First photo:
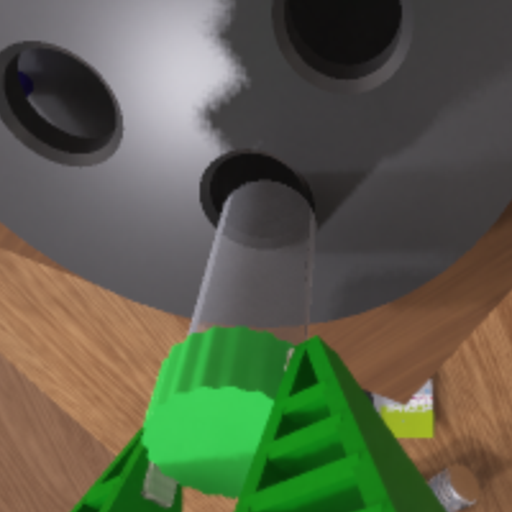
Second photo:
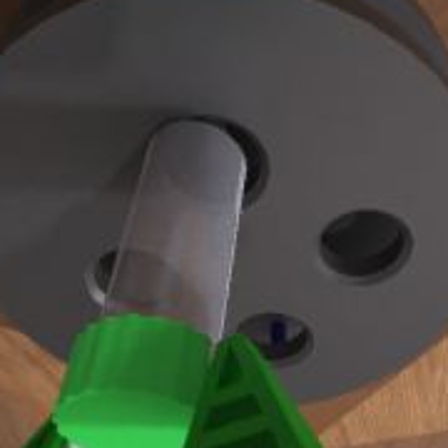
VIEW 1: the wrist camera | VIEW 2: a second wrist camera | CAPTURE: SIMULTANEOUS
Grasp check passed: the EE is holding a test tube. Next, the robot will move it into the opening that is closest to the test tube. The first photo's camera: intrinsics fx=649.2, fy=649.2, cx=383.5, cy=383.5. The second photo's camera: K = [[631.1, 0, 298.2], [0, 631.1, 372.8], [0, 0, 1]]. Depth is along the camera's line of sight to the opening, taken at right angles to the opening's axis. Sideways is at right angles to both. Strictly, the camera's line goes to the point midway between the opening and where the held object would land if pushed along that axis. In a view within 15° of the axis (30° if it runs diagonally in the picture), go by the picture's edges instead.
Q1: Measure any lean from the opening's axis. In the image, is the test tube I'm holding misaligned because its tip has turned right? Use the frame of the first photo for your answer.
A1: No

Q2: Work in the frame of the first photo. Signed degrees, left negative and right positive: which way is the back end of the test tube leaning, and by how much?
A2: +2.1°

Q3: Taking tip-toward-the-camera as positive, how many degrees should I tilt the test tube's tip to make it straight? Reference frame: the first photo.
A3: 4.9 degrees

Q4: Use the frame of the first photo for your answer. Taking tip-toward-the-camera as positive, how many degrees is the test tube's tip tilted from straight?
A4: -4.9 degrees

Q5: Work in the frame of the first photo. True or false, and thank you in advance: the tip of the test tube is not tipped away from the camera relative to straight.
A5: False

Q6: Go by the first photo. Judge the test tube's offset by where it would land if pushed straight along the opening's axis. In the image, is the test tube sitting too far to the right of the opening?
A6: Yes

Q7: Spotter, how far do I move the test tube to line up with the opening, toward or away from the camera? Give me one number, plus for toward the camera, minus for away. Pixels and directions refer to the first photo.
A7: +2.0 mm

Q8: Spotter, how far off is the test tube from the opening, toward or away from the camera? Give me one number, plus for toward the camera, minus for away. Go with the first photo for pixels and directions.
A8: -2.0 mm
